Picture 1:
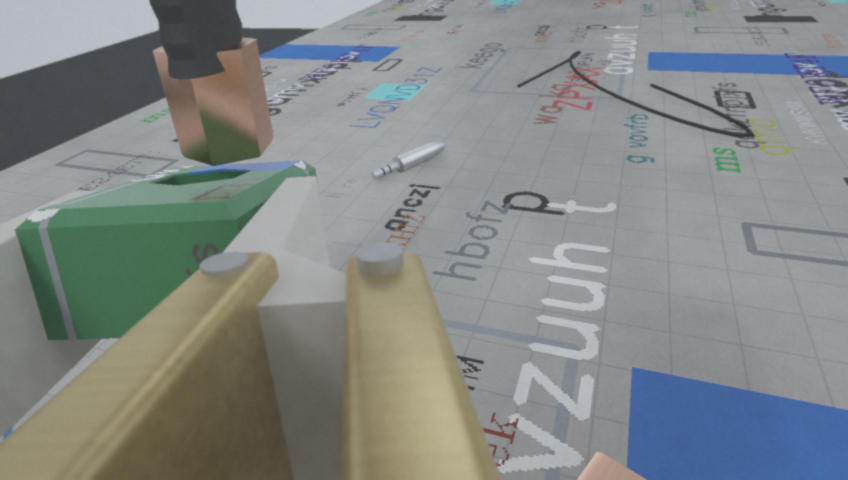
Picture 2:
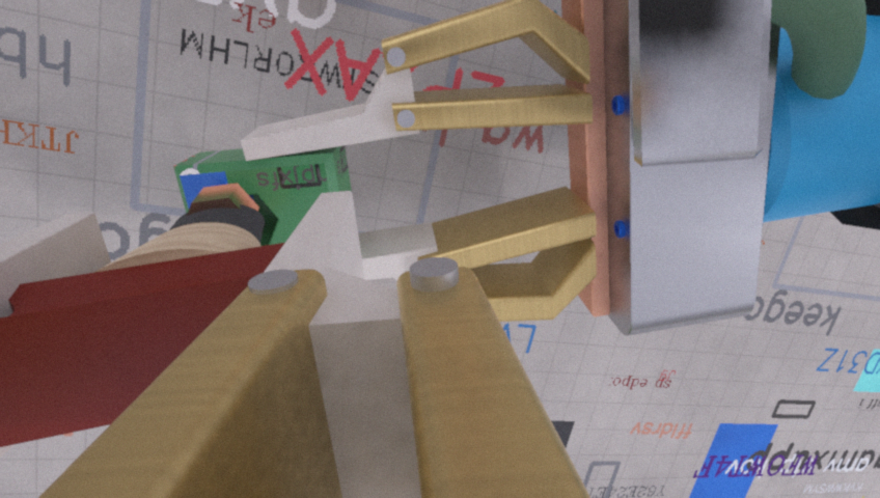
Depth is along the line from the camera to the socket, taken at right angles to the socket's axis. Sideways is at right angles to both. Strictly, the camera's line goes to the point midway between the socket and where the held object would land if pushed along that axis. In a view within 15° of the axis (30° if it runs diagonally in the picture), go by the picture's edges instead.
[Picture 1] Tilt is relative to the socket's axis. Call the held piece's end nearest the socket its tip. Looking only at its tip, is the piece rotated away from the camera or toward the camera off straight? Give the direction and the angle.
Away from the camera, 14°
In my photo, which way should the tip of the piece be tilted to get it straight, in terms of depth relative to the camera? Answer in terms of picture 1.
Toward the camera
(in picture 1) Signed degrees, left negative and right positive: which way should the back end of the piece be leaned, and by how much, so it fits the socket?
+4°
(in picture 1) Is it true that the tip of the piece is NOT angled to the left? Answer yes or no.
yes
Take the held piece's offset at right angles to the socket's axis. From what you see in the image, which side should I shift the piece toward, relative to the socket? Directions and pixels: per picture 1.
The left
